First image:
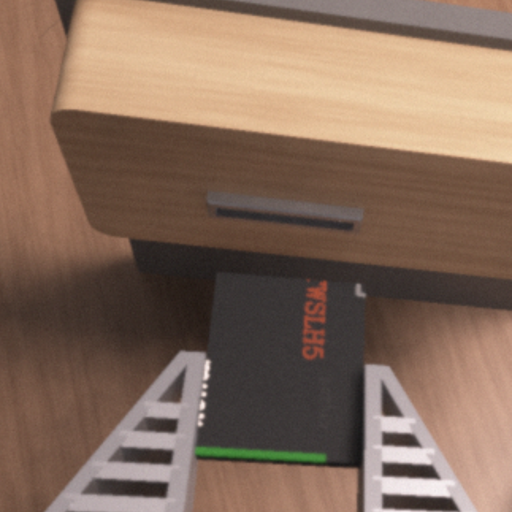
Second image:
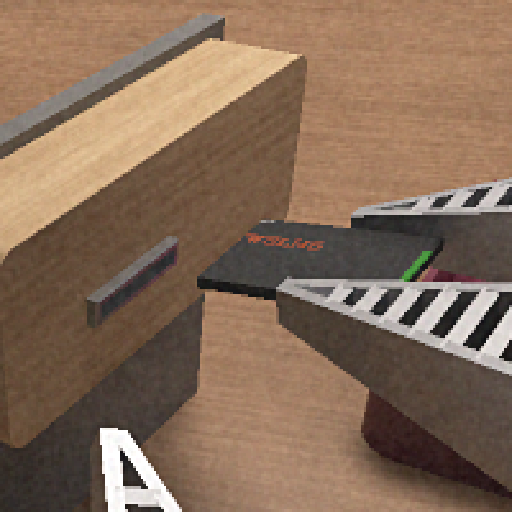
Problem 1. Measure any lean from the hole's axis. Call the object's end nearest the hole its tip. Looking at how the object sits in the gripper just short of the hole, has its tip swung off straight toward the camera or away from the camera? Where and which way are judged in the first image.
Its tip has swung 9° away from the camera.
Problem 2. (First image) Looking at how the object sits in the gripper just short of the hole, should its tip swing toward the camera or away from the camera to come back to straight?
Its tip should swing 9° toward the camera.
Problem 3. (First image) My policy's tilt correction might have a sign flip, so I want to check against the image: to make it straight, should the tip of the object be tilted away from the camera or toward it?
The tip should be tilted toward the camera.
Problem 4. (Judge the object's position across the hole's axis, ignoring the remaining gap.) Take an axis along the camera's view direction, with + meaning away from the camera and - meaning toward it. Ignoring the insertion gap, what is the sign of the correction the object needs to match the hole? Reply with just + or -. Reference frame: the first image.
+
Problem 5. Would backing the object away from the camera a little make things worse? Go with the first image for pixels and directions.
No
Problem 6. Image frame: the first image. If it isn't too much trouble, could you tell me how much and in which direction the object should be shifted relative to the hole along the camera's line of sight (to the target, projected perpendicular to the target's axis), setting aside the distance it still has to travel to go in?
11 mm away from the camera
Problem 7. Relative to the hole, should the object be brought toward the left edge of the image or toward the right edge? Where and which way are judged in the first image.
It should be brought toward the left edge.
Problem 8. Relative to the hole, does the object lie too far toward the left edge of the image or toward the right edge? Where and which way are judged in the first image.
It lies too far toward the right edge.
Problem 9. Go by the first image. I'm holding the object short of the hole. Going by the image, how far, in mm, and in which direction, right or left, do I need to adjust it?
2 mm, left
